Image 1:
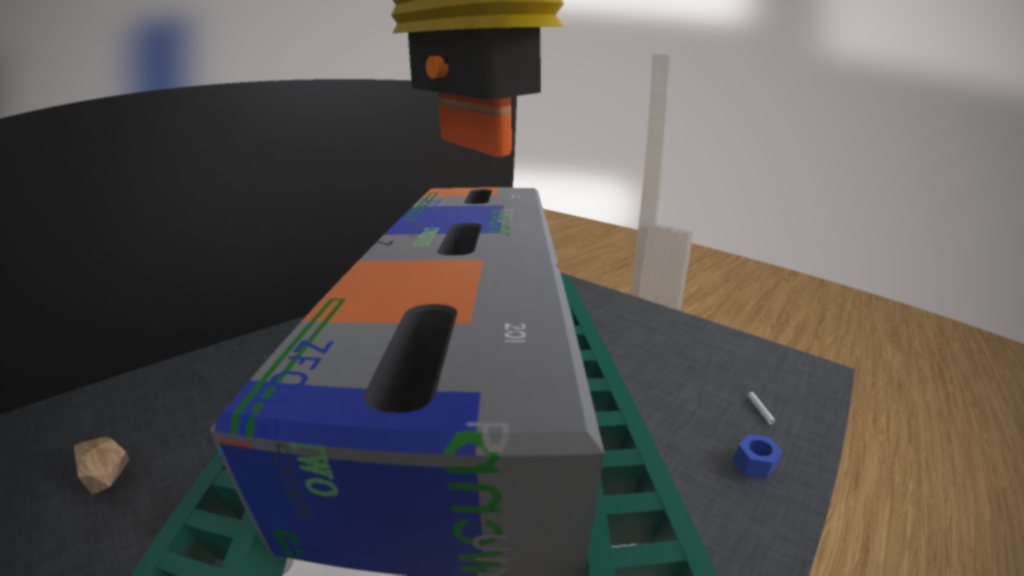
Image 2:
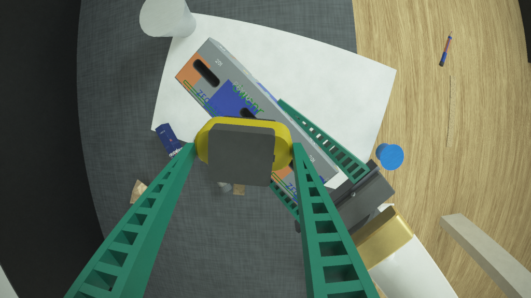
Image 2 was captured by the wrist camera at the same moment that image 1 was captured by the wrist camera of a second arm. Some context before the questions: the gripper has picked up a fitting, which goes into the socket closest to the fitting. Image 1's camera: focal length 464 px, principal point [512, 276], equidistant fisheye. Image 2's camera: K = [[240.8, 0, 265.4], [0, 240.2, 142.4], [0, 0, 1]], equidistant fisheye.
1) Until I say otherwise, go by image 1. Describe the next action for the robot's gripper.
Tilt the fitting's rear end 11° away from the viewer, pivoting on its tip. Roll it 40° clockwise, as seen from its rear end. Move the fitting 4 mm to the left. Then guide it straight in.
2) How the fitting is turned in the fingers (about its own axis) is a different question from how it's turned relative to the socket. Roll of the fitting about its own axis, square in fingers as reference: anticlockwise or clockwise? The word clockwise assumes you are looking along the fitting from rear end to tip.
Clockwise
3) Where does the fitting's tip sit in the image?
[473, 145]
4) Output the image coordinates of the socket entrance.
[461, 237]
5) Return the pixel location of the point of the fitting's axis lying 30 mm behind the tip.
[468, 25]
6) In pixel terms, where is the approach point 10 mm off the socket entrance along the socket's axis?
[460, 199]
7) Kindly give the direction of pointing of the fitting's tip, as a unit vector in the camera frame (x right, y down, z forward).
[0.02, 0.85, 0.52]
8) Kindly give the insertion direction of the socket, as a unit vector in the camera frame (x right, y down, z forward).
[0.01, 0.94, 0.35]
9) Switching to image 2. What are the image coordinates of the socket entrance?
[253, 122]
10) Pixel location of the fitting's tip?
[250, 122]
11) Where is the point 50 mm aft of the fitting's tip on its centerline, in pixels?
[242, 149]
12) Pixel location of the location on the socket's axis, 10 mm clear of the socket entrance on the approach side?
[251, 124]
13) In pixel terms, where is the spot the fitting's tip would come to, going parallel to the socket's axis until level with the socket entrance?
[256, 118]
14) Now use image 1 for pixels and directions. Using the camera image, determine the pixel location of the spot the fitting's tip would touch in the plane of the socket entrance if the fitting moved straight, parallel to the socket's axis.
[476, 236]
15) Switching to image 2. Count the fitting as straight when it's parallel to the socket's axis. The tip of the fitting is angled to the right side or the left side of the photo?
It is angled to the left side.
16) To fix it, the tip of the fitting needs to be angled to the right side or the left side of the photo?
It needs to be angled to the right side.
